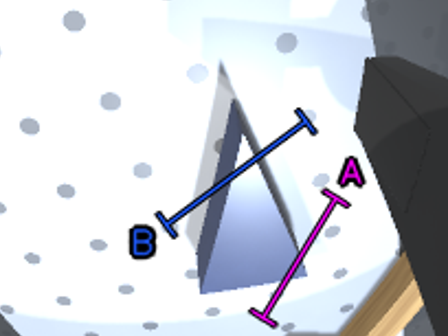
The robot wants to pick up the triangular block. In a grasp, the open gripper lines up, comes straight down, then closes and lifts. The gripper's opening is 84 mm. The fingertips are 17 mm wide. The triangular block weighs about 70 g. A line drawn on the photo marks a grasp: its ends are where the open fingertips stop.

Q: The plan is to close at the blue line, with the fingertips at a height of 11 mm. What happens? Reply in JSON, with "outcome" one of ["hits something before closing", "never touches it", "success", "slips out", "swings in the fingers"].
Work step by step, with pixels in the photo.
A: Open fingertips: (166, 224) and (306, 121)
Way in: clear.
The fingers overlap it by 19 mm from their tips.
Width at the pads: 38 mm
Once gripped, the pads press on it about 15° from head-on.
Weight: about 70 g
Center of mass: (247, 223), 27 mm horizontally from the middle of where it's gripped
The pads can hold that.
Answer: {"outcome": "success"}
